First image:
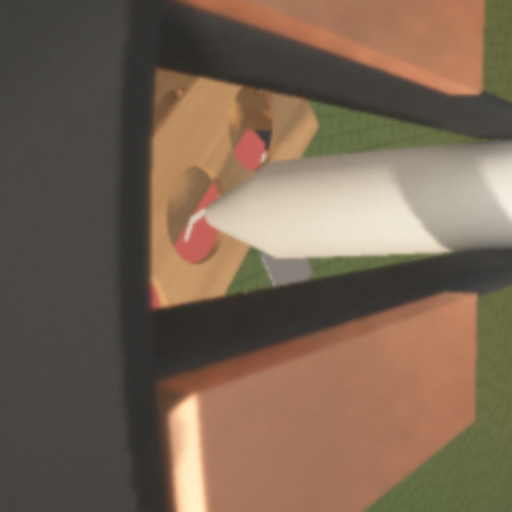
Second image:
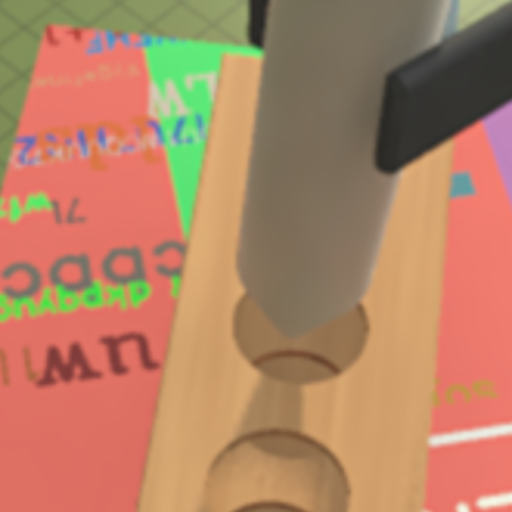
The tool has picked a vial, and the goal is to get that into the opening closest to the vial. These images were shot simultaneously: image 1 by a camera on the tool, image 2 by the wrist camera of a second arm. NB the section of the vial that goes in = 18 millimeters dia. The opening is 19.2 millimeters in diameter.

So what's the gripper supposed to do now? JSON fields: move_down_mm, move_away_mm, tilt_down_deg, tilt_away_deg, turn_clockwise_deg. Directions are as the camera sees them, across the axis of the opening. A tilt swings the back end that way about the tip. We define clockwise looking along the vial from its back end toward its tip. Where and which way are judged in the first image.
{"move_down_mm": 0.2, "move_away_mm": -1.7, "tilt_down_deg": 5, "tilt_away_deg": 0, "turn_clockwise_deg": 0}
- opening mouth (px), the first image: [198, 214]
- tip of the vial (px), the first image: [212, 214]
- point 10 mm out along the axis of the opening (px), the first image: [238, 216]
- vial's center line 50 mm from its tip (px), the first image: [449, 198]
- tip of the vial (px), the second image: [292, 323]
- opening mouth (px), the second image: [300, 325]
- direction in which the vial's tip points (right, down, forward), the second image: [-0.06, 0.47, 0.88]
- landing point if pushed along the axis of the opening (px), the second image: [291, 332]
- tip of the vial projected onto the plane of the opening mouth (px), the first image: [203, 214]
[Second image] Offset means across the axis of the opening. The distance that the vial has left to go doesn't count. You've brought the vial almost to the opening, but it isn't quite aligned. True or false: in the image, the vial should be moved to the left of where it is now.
False
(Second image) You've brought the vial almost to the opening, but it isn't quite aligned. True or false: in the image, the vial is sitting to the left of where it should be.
True
